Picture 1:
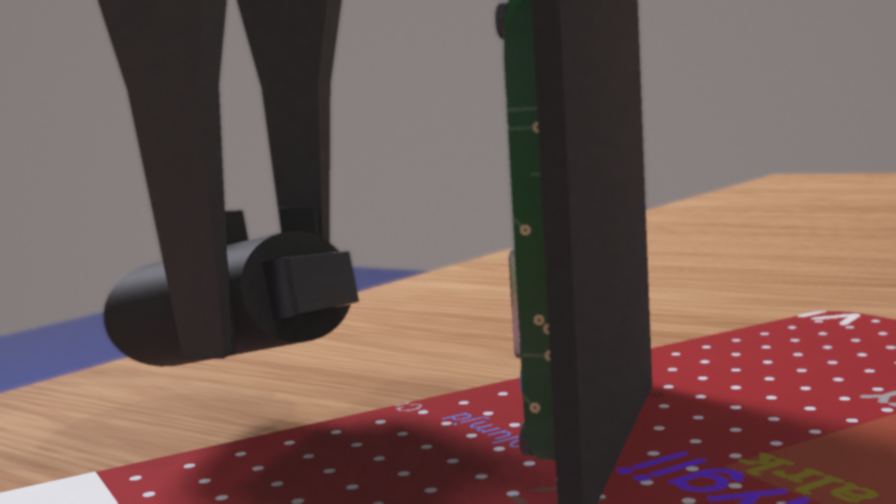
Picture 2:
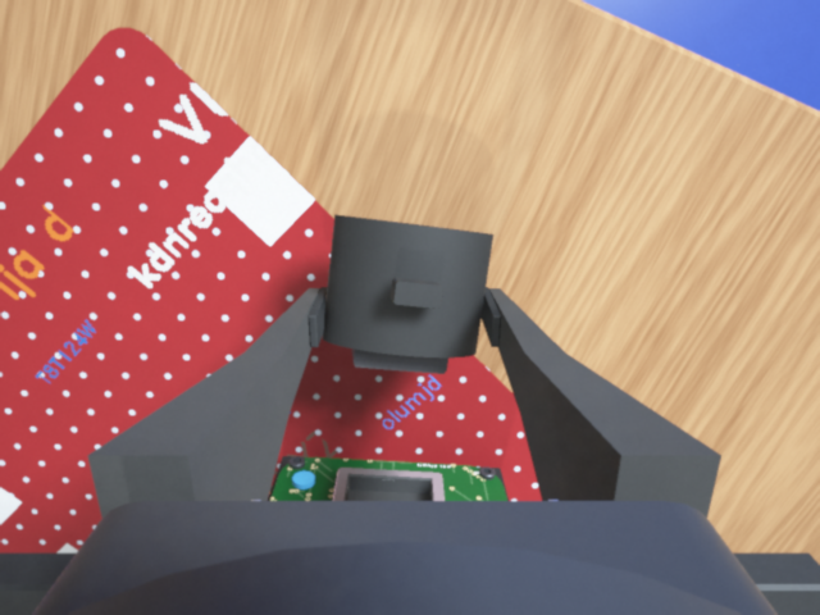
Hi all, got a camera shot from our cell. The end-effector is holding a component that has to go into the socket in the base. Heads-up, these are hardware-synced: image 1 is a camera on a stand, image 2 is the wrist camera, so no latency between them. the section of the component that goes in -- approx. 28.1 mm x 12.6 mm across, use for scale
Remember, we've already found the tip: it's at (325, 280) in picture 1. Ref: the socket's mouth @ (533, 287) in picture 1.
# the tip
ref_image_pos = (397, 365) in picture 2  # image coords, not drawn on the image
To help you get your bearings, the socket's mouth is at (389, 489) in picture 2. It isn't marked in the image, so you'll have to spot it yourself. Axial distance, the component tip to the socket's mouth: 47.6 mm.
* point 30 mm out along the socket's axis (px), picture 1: (399, 288)
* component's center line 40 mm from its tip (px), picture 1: (183, 310)
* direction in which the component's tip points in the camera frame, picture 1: [0.90, -0.19, -0.40]
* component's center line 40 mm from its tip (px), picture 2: (414, 235)
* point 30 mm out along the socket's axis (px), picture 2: (394, 411)
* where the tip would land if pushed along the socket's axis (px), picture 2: (389, 492)
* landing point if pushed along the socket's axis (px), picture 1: (532, 279)
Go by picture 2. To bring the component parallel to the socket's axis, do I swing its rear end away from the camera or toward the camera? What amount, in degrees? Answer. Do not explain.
toward, 10.9°
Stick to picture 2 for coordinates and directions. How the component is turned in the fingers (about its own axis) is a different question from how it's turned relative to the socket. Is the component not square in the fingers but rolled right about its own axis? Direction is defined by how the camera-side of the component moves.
yes
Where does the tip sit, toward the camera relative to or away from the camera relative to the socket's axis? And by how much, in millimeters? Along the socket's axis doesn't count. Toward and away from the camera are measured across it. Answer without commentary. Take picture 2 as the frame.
toward, 1.8 mm
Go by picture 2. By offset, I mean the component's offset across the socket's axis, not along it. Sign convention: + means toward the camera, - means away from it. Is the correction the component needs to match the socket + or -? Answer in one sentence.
The correction is -.
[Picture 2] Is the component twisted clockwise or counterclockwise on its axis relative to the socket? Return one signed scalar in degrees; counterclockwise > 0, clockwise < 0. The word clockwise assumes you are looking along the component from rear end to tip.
6.6
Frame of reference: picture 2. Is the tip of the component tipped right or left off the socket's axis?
left
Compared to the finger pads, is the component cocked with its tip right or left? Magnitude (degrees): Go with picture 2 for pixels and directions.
left, 7.1°
